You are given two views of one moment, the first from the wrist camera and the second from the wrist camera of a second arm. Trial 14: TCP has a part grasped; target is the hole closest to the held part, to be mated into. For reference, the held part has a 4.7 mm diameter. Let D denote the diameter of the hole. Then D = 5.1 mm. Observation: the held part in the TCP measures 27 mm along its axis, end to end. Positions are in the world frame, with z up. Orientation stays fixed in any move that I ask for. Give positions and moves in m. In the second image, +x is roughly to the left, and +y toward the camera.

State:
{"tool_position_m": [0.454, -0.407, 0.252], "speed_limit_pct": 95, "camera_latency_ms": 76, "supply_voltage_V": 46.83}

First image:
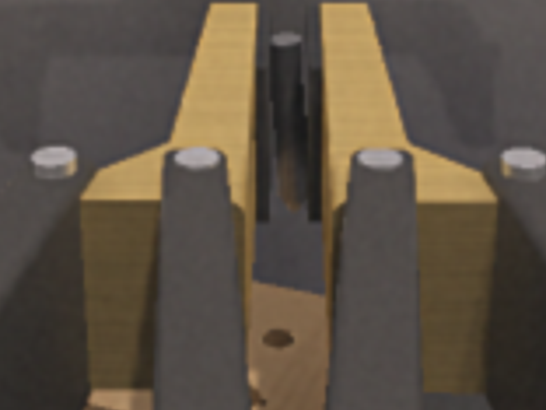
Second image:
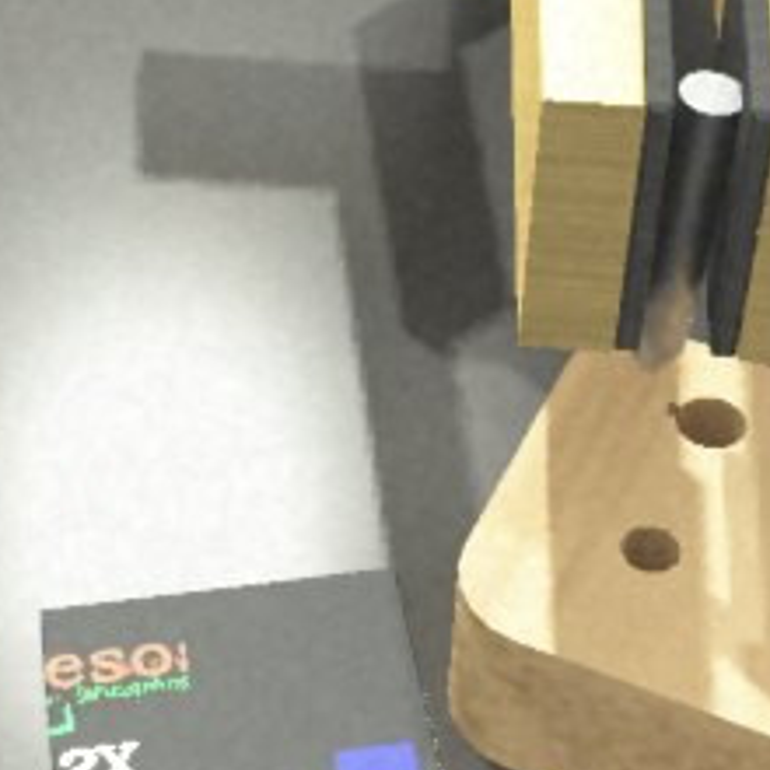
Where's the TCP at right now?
[0.454, -0.407, 0.252]
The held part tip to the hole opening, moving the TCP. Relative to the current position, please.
[-0.002, -0.001, -0.022]
